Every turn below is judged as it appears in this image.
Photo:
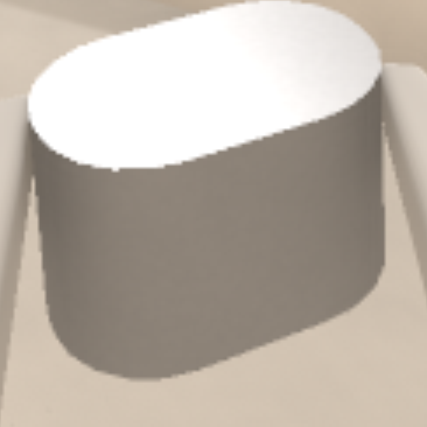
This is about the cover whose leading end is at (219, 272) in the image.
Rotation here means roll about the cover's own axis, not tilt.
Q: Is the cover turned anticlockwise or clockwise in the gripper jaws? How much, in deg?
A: Anticlockwise, 20°
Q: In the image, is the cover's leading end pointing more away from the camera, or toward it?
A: Away
